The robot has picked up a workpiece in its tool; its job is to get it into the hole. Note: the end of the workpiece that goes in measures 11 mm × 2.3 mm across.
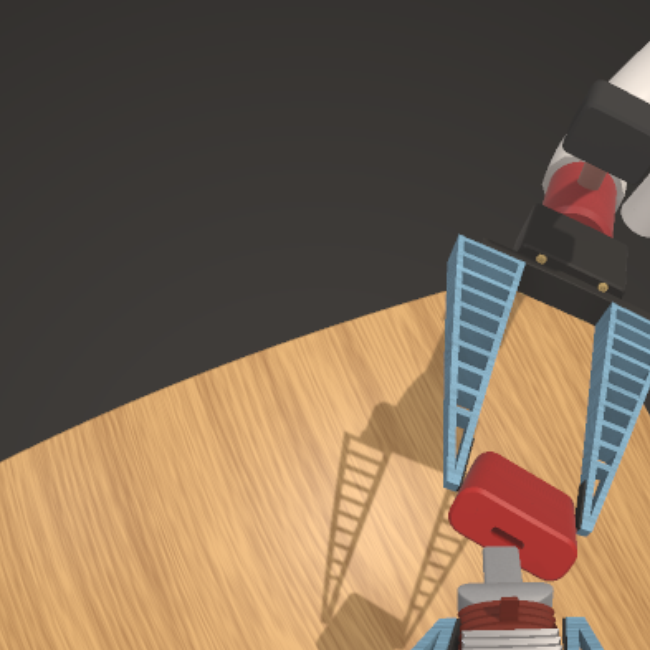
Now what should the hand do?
Swing the workpiece's rear end 11 degrees to the left and 11 degrees toward the viewer, pivoting on its tip. Roll it 28 degrees clockwise, as seen from its rear end. Shift the workpiece 1.5 mm to the right and 1.2 mm away from the viewer. Then guide it straight in.
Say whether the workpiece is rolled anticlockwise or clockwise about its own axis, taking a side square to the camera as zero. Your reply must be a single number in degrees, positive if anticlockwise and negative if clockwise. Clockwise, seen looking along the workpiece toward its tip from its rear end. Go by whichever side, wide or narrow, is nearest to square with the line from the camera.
-5
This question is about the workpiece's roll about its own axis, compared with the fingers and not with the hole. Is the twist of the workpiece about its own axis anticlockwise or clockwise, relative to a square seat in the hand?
Clockwise
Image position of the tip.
(500, 549)
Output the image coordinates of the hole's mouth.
(507, 538)
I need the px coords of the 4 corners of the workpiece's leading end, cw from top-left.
(483, 546), (517, 546), (516, 551), (483, 552)
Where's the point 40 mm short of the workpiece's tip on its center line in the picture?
(509, 647)
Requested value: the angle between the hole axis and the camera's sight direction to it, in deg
25 degrees
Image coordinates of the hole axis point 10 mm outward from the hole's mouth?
(504, 551)
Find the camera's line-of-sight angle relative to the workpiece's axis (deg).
39 degrees
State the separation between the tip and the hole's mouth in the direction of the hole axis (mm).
11.4 mm
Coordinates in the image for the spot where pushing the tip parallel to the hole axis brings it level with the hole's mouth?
(503, 534)
